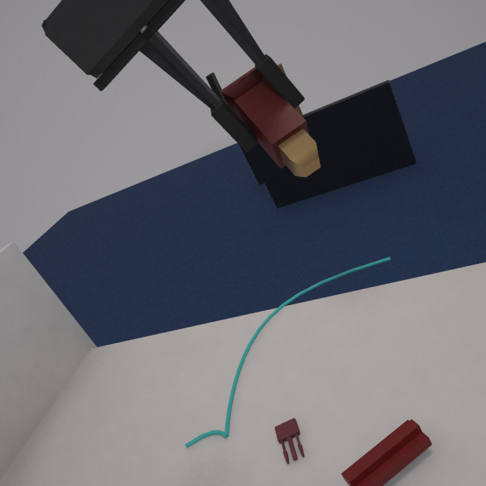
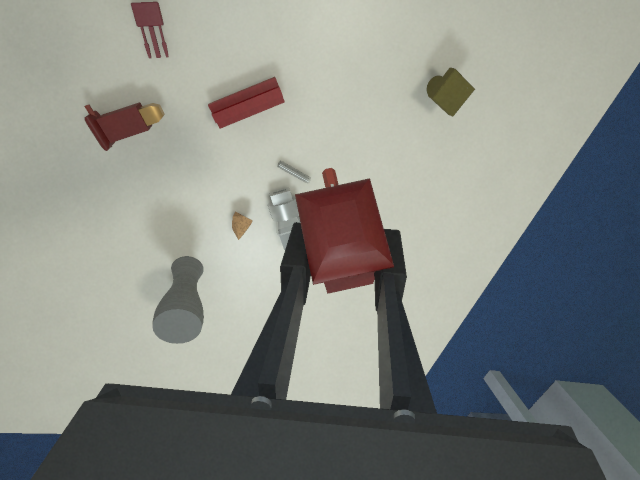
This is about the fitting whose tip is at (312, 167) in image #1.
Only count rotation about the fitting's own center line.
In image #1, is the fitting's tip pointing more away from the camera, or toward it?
toward

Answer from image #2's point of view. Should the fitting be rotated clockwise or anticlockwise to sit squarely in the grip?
clockwise
